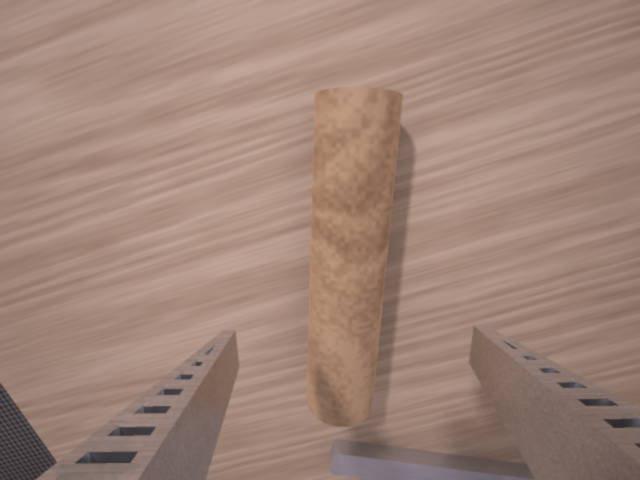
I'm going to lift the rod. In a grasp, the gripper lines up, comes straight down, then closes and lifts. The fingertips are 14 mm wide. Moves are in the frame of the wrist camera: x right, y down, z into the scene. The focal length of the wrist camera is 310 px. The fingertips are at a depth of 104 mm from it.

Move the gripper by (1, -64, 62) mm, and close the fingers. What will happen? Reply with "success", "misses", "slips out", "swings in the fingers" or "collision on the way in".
success
